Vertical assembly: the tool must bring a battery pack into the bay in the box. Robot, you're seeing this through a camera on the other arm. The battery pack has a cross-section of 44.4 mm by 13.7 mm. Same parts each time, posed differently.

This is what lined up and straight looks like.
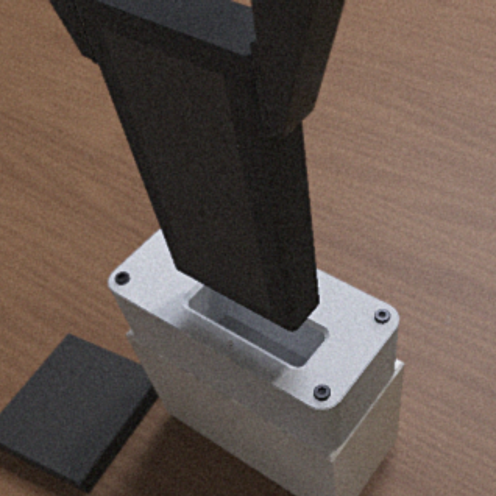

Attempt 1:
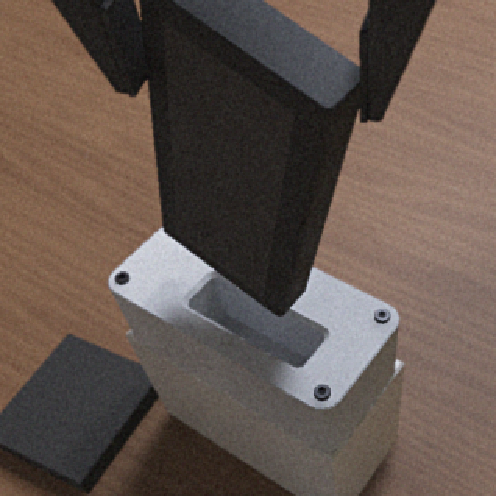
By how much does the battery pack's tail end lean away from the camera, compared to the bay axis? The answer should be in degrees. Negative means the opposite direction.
-13

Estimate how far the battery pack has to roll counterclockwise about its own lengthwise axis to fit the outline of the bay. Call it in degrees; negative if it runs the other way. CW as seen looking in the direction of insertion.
1

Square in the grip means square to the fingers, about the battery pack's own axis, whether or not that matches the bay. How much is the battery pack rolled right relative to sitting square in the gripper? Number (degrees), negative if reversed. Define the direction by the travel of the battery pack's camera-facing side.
-22

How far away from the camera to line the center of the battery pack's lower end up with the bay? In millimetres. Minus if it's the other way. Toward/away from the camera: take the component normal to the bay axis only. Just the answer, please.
-9.4

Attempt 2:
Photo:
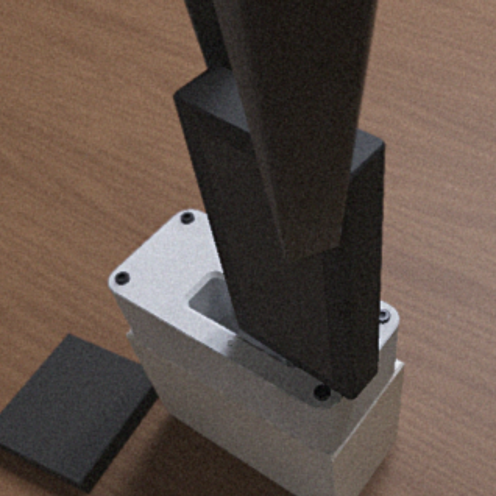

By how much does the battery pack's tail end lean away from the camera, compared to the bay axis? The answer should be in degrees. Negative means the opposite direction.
0

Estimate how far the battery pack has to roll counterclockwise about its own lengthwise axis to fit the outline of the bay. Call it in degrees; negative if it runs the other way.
4

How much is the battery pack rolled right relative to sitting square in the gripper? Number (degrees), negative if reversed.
32

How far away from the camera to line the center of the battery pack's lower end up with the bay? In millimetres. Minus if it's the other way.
15.2

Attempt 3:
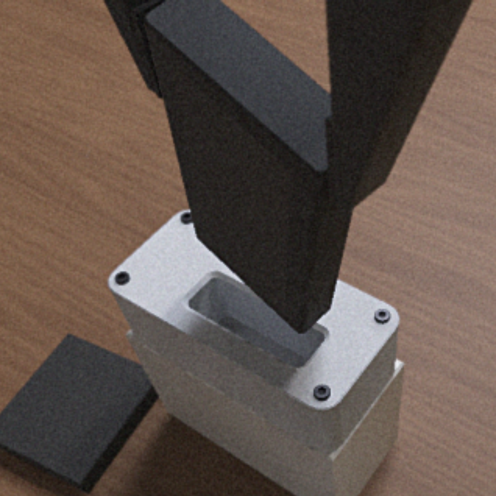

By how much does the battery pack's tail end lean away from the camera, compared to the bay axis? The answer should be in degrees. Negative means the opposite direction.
-17

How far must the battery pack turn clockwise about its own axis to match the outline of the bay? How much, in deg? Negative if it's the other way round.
-9

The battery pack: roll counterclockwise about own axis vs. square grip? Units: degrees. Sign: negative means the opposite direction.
-1

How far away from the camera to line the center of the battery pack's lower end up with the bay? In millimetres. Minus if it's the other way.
-4.3

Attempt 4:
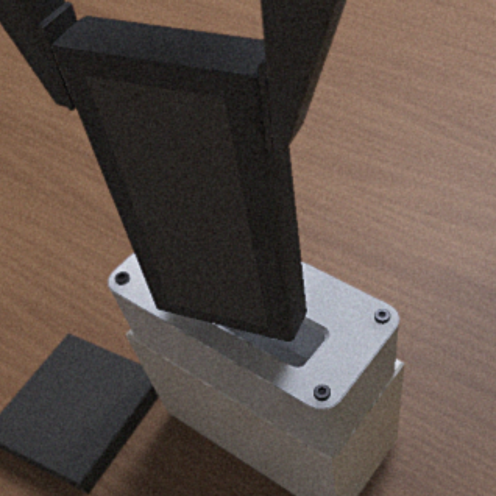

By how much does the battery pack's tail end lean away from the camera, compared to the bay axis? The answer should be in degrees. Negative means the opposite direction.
3

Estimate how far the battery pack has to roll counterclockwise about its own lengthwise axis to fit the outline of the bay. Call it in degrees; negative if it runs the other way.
-16

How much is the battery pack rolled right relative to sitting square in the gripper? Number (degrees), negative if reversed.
0

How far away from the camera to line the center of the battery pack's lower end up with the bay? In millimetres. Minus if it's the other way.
1.0

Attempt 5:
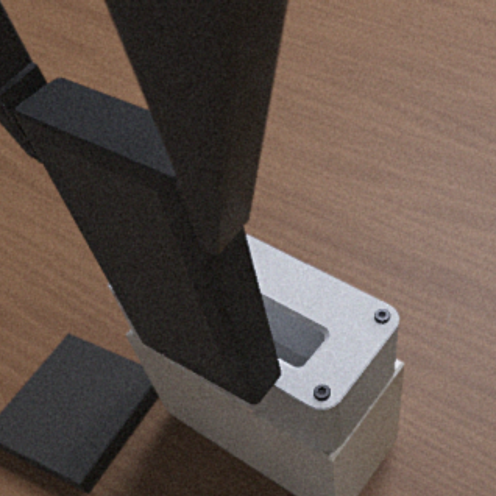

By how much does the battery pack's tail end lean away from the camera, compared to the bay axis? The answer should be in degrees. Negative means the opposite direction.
2

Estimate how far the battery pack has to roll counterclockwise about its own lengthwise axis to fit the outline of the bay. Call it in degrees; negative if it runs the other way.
-1

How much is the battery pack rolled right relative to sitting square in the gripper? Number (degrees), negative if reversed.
1

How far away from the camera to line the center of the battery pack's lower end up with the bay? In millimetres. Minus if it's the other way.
11.0

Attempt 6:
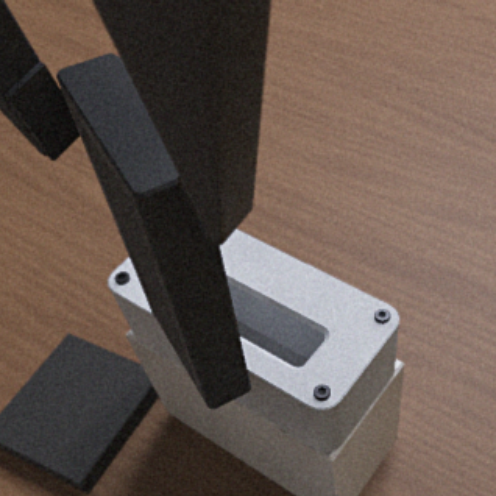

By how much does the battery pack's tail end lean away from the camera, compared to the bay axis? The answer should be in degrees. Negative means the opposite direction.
-1

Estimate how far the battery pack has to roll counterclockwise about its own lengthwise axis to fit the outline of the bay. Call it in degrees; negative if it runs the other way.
24

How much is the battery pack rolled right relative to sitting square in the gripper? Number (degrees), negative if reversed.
-24

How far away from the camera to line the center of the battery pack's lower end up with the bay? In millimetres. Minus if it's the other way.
5.3

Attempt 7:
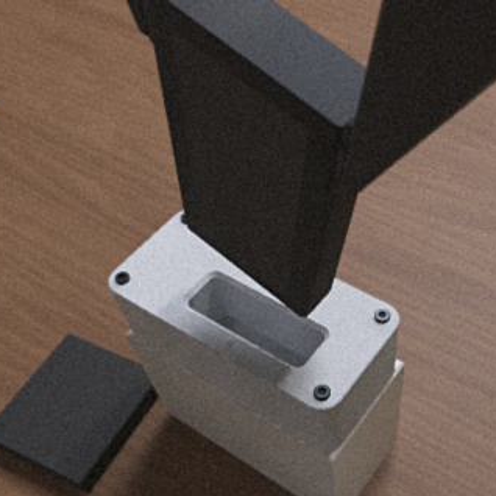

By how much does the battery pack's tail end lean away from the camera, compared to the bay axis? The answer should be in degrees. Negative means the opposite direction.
-16

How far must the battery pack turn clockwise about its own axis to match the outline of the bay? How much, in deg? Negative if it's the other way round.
-3

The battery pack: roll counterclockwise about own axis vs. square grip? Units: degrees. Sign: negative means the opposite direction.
3

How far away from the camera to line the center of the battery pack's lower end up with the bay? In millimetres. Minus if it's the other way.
-4.8
